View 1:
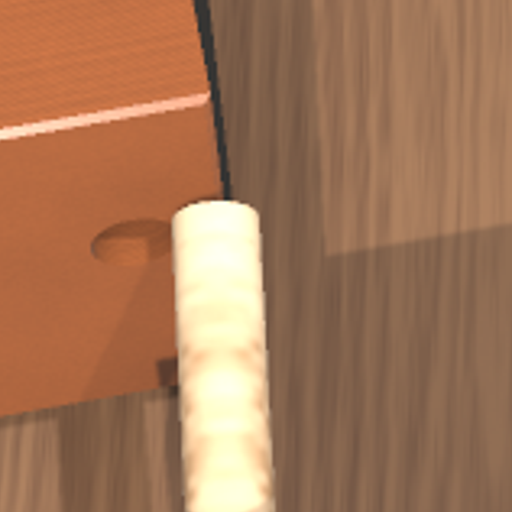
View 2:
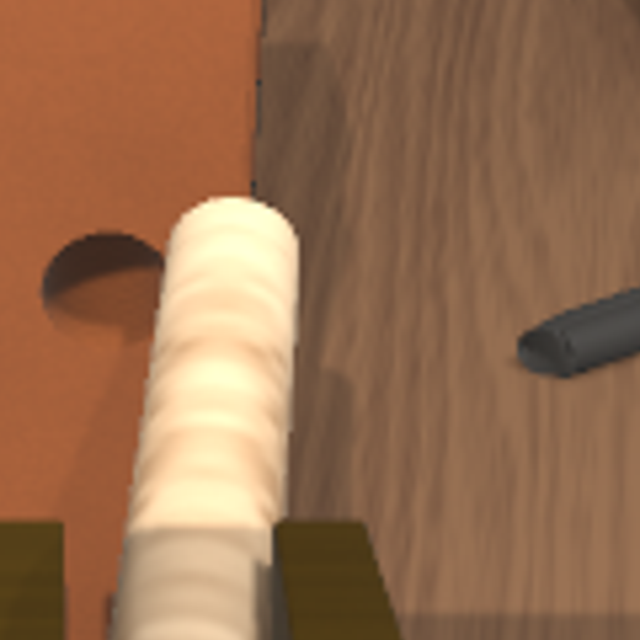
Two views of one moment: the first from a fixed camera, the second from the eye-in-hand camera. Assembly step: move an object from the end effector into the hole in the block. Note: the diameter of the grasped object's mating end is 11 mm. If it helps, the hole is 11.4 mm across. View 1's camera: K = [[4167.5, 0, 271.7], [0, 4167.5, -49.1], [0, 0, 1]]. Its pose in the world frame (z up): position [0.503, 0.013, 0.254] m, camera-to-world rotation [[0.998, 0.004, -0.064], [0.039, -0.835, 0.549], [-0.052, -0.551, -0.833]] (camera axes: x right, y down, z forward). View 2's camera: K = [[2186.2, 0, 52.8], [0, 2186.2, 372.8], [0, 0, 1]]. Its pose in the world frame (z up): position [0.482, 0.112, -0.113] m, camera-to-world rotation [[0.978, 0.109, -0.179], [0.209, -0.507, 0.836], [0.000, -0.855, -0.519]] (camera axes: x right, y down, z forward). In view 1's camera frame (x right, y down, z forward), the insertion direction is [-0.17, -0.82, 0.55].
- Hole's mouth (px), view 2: [107, 291]
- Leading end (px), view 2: [233, 254]
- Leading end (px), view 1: [215, 220]
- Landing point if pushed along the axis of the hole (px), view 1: [213, 211]
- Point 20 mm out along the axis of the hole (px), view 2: [113, 418]
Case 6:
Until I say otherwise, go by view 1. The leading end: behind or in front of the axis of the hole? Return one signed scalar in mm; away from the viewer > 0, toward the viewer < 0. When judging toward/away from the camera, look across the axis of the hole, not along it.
-4.1
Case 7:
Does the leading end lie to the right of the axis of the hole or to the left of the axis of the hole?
Right
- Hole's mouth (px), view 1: [135, 242]
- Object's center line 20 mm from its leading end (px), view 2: [218, 396]
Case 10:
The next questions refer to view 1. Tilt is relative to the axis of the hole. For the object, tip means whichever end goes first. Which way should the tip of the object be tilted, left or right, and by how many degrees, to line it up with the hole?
Left, 7 degrees
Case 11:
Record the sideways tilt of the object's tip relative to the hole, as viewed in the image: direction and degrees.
Right, 7°
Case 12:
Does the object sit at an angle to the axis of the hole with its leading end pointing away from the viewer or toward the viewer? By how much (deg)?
5 deg toward
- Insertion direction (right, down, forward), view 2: [0.00, -0.52, 0.85]
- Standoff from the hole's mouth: 1.3 mm
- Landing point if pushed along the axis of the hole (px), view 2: [232, 246]
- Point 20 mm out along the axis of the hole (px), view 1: [159, 380]
